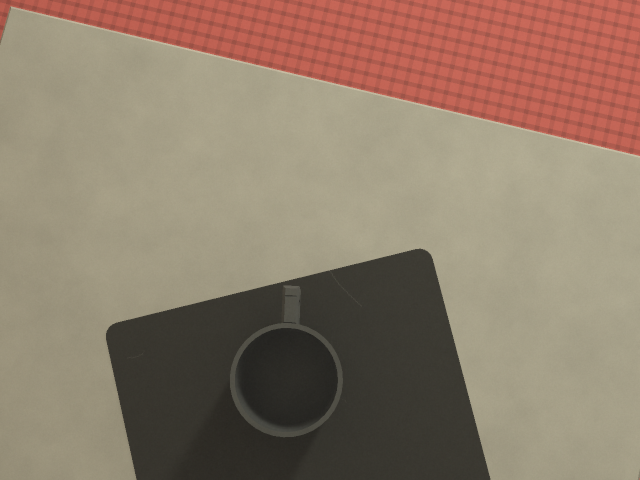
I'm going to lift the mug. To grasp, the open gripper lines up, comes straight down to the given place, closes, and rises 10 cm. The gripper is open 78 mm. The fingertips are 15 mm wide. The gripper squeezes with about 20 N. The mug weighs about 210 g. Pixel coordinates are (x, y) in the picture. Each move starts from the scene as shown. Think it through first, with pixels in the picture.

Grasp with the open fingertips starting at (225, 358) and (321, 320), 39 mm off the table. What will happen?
Way in: clear.
The fingers overlap it by 44 mm from their tips.
Width at the pads: 62 mm
Once gripped, the pads press on it head-on.
Weight: about 210 g
Center of mass: (289, 370), 27 mm horizontally from the middle of where it's gripped
The pads can hold that.
Answer: It's held firmly, and lifts cleanly.

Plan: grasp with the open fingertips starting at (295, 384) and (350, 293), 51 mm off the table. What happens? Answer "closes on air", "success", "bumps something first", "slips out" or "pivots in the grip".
Way in: clear.
The fingers overlap it by 33 mm from their tips.
Width at the pads: 5 mm
Once gripped, the pads press on it about 5° from head-on.
Weight: about 210 g
Center of mass: (289, 370), 33 mm horizontally from the middle of where it's gripped
The pads can hold that.
Answer: success
